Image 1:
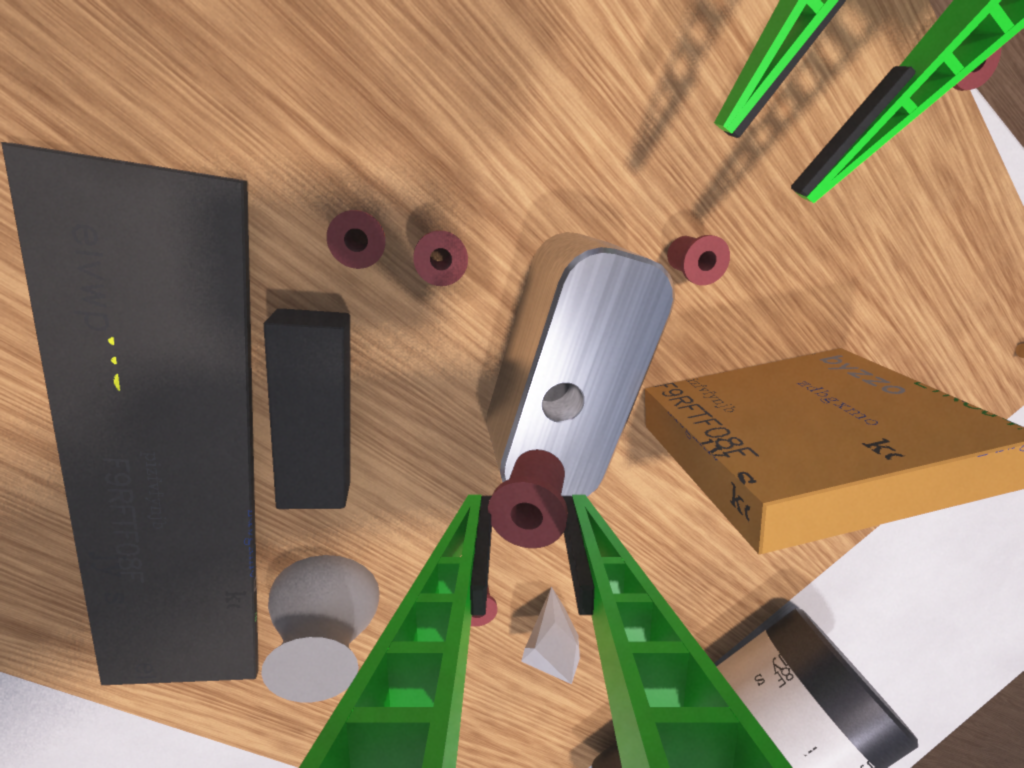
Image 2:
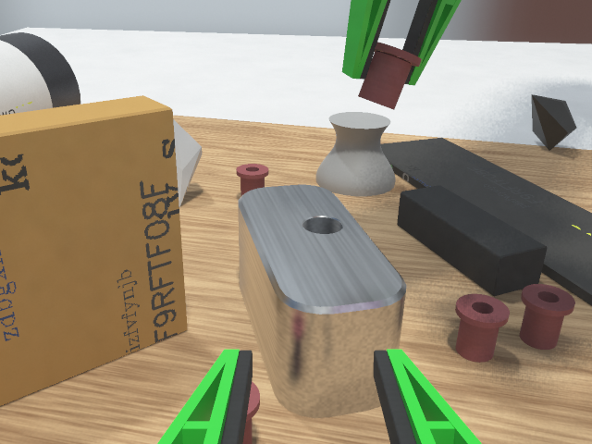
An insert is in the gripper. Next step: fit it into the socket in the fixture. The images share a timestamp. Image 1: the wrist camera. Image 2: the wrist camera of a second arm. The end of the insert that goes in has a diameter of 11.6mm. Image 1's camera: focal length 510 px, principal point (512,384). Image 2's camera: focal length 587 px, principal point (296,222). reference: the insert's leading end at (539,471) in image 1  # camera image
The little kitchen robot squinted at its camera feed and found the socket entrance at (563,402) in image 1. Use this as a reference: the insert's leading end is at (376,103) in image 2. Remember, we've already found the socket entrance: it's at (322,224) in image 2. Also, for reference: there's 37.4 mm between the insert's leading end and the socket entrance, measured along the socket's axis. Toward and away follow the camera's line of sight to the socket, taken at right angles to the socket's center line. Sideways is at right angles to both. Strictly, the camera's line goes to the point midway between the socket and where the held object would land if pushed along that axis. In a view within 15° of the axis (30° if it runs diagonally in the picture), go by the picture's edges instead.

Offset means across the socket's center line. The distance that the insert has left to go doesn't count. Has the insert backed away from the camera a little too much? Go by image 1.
No

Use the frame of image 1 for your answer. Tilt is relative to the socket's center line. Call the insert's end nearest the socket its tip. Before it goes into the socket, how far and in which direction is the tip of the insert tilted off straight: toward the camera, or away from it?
10° away from the camera

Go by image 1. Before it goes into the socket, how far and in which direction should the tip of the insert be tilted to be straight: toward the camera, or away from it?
10° toward the camera

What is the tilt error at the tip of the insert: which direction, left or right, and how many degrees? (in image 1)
Right, 19°

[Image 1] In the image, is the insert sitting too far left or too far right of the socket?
Left

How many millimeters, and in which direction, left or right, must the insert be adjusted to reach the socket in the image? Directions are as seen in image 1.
13.5 mm, right

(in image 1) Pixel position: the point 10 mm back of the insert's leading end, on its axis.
(531,498)

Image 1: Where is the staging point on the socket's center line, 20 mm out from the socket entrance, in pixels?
(583,435)

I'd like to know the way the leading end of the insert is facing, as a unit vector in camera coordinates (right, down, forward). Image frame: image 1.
[0.20, -0.38, 0.90]

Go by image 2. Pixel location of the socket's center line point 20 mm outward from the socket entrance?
(325,164)

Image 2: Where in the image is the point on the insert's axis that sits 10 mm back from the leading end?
(388,70)

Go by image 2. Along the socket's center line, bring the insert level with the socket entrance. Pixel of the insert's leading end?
(366,216)

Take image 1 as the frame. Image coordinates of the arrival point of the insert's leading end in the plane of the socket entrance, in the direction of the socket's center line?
(510,401)

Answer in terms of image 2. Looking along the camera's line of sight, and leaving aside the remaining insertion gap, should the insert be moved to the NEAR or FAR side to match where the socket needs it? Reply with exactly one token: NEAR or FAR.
NEAR
